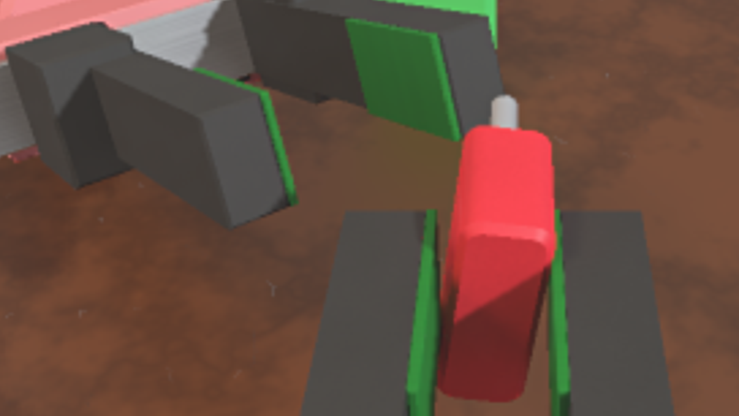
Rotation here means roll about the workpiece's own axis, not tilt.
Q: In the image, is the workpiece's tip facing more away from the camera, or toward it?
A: Away
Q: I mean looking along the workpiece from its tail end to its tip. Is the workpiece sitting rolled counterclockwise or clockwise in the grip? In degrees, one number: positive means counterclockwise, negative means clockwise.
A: -8
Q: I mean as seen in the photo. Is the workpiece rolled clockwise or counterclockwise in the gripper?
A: Clockwise
